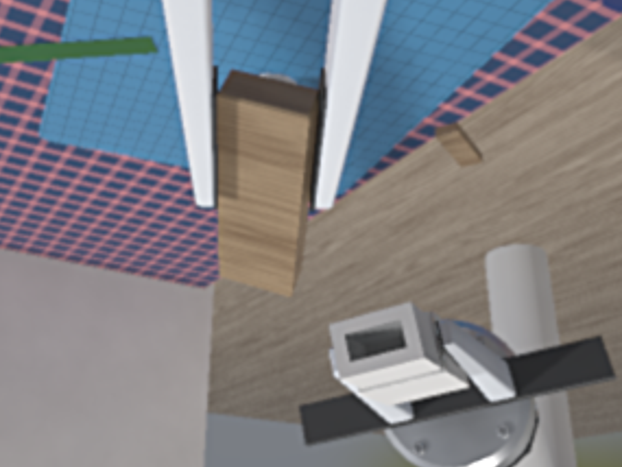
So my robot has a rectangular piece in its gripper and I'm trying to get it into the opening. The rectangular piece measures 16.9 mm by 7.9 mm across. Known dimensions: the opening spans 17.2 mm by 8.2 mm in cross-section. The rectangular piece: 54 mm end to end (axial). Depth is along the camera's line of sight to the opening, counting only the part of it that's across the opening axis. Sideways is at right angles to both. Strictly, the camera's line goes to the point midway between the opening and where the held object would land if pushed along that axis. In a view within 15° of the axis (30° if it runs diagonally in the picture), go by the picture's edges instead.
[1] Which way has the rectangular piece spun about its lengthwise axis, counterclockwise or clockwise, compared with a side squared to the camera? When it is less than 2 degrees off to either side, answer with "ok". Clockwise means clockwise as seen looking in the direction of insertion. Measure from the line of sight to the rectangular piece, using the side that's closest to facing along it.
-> Clockwise
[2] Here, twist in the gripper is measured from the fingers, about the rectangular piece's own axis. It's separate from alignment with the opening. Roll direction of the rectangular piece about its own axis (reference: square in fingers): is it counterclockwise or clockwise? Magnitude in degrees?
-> Clockwise, 18 degrees
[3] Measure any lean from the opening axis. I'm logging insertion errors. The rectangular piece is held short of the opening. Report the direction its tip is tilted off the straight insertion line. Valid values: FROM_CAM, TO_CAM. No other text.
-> FROM_CAM
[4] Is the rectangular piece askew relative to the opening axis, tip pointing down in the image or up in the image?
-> Down
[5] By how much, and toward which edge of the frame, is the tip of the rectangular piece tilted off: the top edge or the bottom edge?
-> 31° toward the bottom edge
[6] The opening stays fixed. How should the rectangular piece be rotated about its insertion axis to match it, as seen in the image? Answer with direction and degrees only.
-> counterclockwise 24 degrees
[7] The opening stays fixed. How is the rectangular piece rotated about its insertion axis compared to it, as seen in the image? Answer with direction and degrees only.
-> clockwise 24 degrees
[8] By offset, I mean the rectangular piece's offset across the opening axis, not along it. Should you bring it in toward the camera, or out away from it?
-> In toward the camera
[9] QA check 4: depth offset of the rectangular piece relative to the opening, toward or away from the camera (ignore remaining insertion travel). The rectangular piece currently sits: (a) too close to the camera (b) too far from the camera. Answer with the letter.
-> b
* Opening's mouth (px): (375, 340)
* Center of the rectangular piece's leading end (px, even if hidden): (260, 274)
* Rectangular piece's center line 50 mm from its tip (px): (268, 109)
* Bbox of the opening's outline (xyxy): [344, 319, 407, 362]
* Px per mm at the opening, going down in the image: 3.5
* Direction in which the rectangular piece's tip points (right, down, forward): [-0.03, 0.67, 0.74]
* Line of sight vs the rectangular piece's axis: 36 degrees
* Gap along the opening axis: 61 mm
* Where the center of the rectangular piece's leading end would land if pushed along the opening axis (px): (350, 326)
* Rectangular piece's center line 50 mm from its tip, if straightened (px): (136, 202)
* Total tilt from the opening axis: 33 degrees
